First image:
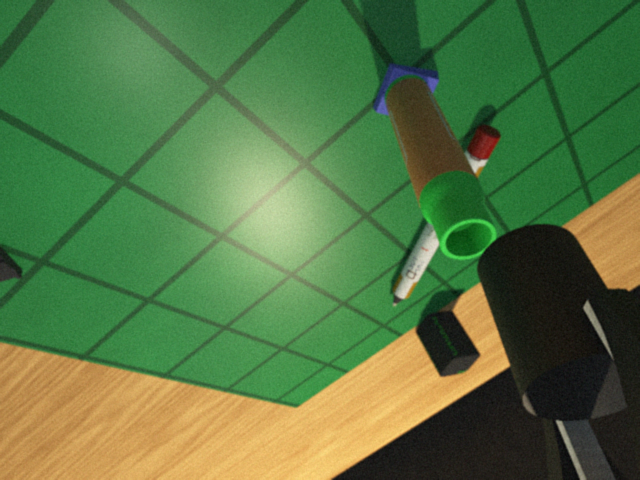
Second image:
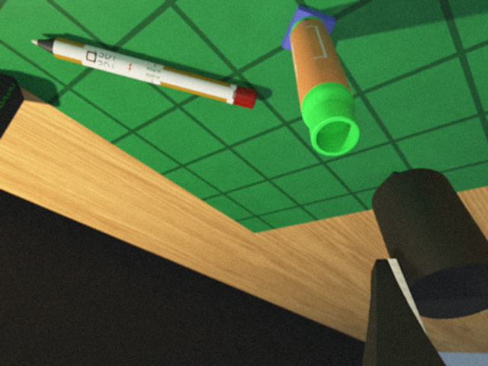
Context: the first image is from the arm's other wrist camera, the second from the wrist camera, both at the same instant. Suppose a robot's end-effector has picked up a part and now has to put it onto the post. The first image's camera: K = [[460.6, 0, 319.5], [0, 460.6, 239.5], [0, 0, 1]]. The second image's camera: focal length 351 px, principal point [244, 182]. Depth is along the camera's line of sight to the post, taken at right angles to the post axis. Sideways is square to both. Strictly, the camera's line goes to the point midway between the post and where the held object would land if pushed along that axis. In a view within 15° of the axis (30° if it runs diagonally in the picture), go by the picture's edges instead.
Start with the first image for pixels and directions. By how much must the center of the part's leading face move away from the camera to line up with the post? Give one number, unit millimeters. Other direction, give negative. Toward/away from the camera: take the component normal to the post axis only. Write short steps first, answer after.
The first image: leading end at [526, 260], post at [468, 240]
The second image: leading end at [409, 197], post at [335, 137]
Let g be the gap along the axis, d the offset away from the first image's camera, and s the offset to the right in the first image
s ≈ 10.4 mm
In the first image it looks 8.8 mm out along the axis: 0.72 g + 0.69 d - 0.04 s = 8.8
In the second image it looks 15.8 mm across the axis (right is positive): -0.99 d + 0.15 s = 15.8
Solving: g = 26.6 mm, d = -14.4 mm
=> 14.4

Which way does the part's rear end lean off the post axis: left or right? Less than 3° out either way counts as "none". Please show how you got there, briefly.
Leading end at [526, 260]
30 mm back along its center line: [584, 381]
If it were straight, that would be at [592, 381]
The difference has a component of 7.0 px left
At about 6.24 px/mm, that's 7.0 / 6.24 = 1.1 mm
Its rear end leans asin(1.1 / 30) = 2° that way, so its leading end points right
=> none

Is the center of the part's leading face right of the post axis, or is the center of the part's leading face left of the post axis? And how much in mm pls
10.4 mm right

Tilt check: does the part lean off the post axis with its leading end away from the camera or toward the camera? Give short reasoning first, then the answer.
If it were straight, the part would be seen about 51° from end-on
It's seen about 49° from end-on
Its rear end leans 51 - 49 = 2° toward the camera, so its leading end points away from the camera
=> away
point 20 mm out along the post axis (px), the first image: [490, 291]
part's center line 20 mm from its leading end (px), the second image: [436, 251]
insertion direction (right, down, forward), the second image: [0.04, -0.68, 0.74]
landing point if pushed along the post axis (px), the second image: [386, 143]
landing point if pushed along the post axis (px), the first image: [488, 190]

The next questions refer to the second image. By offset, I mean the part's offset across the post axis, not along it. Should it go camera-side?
Yes.
